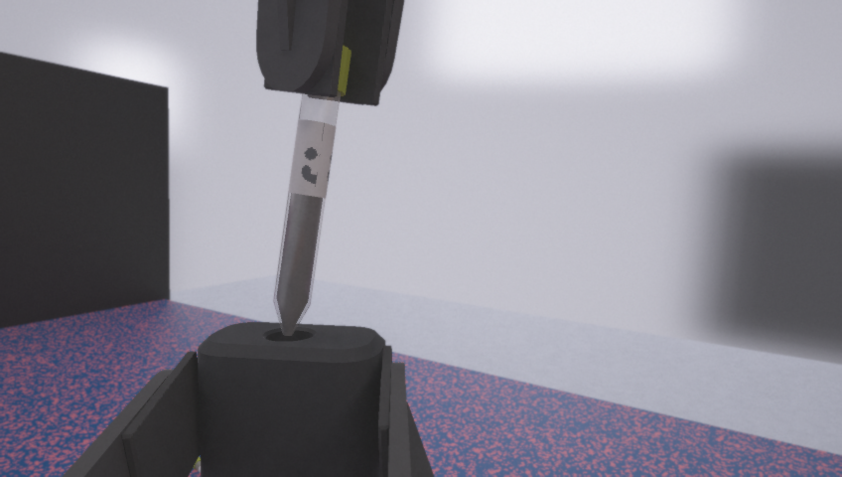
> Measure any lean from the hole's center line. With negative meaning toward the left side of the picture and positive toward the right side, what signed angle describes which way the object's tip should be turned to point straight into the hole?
+8°
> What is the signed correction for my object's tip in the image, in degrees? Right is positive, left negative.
8°
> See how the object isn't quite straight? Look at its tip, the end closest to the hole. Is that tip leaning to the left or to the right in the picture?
Left
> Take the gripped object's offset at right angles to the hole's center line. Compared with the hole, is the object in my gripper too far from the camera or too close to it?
It's too close to the camera.
